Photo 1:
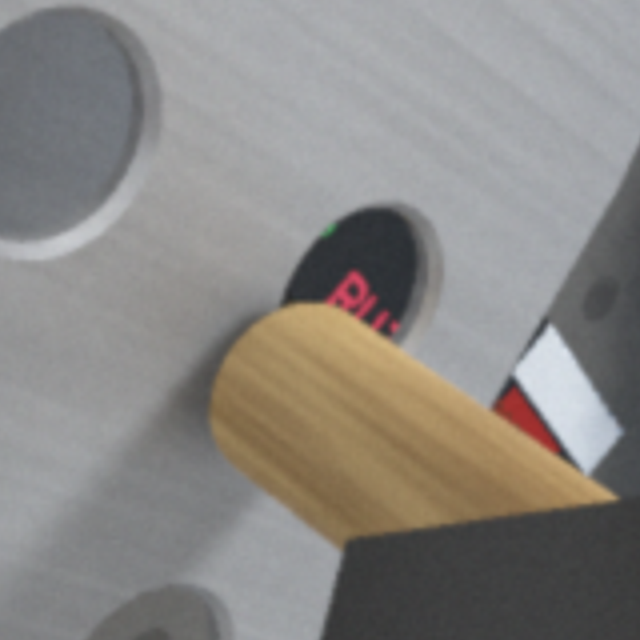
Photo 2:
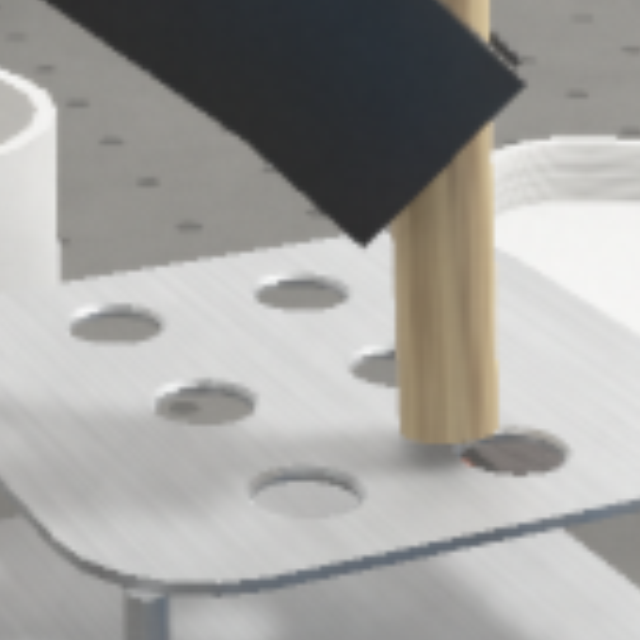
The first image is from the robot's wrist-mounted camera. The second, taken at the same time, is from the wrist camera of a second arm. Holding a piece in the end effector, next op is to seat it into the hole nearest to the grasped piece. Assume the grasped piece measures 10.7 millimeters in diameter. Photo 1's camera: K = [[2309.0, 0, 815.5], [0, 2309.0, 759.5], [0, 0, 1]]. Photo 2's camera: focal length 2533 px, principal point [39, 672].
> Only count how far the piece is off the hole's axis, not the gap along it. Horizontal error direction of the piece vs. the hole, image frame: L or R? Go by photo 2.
L
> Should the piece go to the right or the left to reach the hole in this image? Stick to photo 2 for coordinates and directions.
The right
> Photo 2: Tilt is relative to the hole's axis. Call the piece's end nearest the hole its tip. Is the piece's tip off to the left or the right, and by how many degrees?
The right, 6°
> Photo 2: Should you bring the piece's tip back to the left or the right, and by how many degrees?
The left, 6°
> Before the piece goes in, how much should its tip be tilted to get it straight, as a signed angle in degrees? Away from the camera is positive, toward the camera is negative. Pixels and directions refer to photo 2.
+8°
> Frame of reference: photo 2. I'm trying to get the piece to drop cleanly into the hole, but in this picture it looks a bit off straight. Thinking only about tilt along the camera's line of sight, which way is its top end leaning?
Away from the camera
